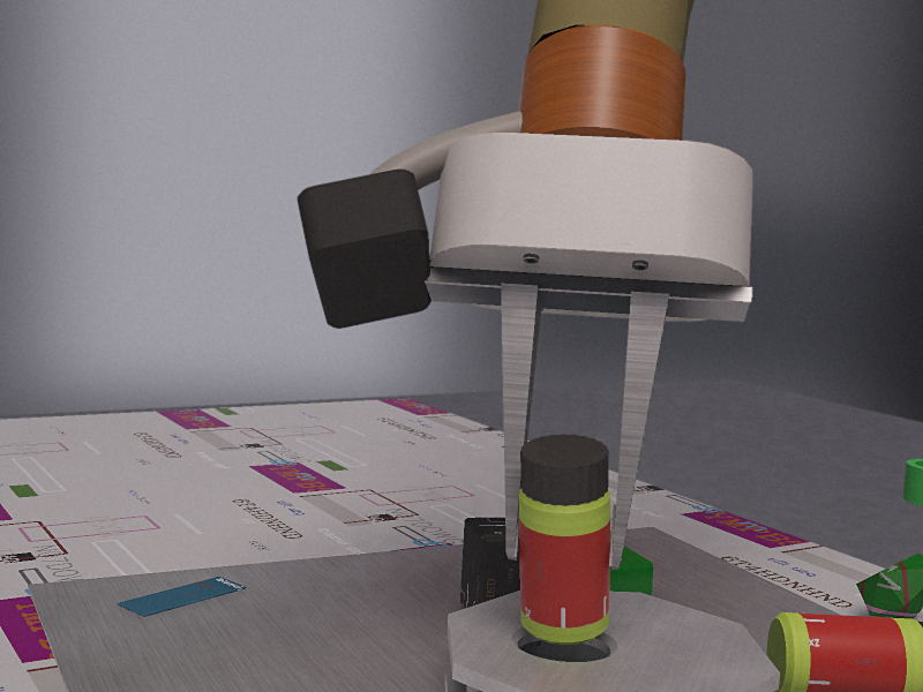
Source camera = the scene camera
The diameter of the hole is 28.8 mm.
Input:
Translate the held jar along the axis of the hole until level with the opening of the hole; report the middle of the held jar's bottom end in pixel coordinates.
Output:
[564, 634]
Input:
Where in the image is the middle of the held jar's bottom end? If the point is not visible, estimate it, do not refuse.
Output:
[565, 624]
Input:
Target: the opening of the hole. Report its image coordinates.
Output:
[564, 641]
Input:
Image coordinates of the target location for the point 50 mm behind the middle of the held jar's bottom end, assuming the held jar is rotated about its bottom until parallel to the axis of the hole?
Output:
[575, 468]
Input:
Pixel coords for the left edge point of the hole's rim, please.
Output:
[517, 637]
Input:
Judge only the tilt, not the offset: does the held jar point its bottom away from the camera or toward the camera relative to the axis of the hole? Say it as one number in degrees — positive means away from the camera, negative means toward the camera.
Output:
+11
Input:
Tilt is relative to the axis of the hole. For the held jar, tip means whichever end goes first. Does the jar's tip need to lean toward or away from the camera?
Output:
It needs to lean toward the camera.
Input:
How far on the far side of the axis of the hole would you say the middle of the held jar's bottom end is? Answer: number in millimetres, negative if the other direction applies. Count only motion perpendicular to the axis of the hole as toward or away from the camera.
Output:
+6
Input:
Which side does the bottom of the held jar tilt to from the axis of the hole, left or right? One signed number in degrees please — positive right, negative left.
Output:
+3
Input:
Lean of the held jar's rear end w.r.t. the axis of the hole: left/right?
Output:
Left
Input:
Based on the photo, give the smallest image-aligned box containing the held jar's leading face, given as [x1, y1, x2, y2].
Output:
[527, 605, 602, 644]
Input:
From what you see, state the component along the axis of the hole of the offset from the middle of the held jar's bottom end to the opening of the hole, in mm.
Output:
3 mm
